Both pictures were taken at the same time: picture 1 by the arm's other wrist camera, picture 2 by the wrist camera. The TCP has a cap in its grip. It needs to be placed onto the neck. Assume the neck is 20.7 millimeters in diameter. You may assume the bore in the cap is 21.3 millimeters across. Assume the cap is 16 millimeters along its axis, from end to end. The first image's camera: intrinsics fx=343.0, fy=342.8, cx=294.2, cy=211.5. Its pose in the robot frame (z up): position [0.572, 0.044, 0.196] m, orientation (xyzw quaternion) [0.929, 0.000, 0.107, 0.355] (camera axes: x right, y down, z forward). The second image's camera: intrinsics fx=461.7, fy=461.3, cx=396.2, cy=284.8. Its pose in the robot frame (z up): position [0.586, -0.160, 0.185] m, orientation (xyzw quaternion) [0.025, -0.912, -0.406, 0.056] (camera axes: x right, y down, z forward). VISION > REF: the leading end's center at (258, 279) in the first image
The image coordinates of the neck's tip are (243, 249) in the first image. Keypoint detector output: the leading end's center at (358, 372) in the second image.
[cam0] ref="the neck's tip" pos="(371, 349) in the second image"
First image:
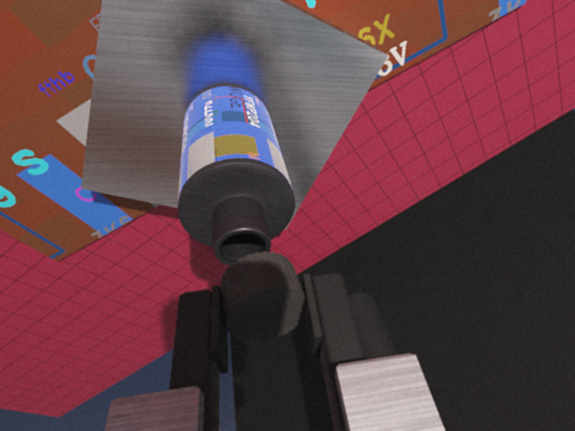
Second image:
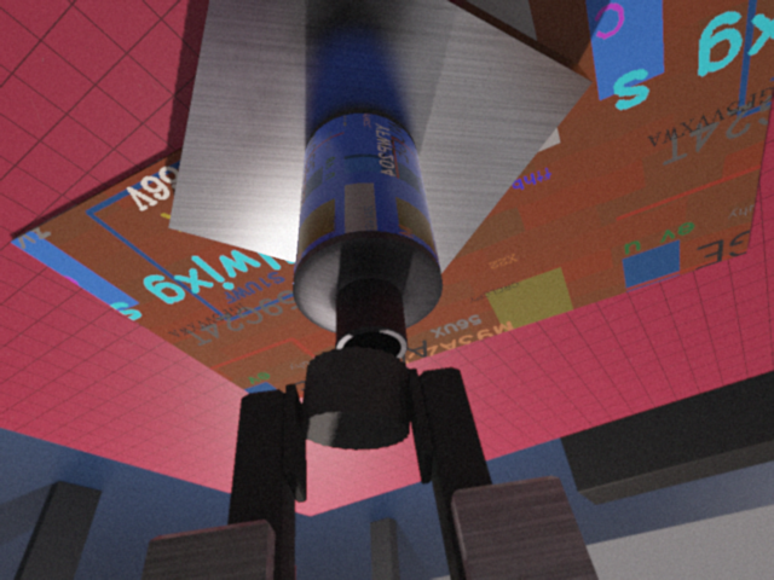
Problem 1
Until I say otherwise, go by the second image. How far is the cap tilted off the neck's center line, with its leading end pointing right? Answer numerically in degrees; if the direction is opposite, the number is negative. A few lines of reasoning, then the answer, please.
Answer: Leading end at (358, 372)
10 mm back along its center line: (356, 409)
If it were straight, that would be at (359, 407)
The difference has a component of 3.6 px left
At about 4.07 px/mm, that's 3.6 / 4.07 = 0.9 mm
Its rear end leans asin(0.9 / 10) = 5° that way, so its leading end points right
Answer: 5
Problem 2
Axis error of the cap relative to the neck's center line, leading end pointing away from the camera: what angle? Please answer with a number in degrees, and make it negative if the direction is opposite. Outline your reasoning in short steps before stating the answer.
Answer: If it were straight, the cap would be seen about 59° from end-on
It's seen about 63° from end-on
Its rear end leans 63 - 59 = 4° away from the camera, so its leading end points toward the camera
Answer: -4
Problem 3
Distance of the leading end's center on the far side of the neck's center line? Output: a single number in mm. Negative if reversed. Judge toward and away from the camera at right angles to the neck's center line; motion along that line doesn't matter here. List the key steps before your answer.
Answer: The second image: leading end at (358, 372), neck at (371, 349)
The first image: leading end at (258, 279), neck at (243, 249)
Let g be the gap along the axis, d the offset away from the second image's camera, and s the offset to the right in the second image
s ≈ -4.0 mm
In the second image it looks 5.7 mm out along the axis: 0.83 g + 0.56 d + 0.01 s = 5.7
In the first image it looks 11.2 mm out along the axis: 0.74 g - 0.67 d + 0.01 s = 11.2
Solving: g = 10.4 mm, d = -5.2 mm
Answer: -5.2
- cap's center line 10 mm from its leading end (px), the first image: (264, 301)
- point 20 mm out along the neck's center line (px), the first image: (248, 295)
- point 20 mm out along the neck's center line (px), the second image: (375, 414)
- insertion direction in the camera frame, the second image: [-0.08, -0.74, 0.66]
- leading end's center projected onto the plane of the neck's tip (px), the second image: (357, 339)
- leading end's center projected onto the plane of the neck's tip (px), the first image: (255, 257)
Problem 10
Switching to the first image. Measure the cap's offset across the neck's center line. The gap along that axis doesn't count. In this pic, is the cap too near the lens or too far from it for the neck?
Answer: Too far
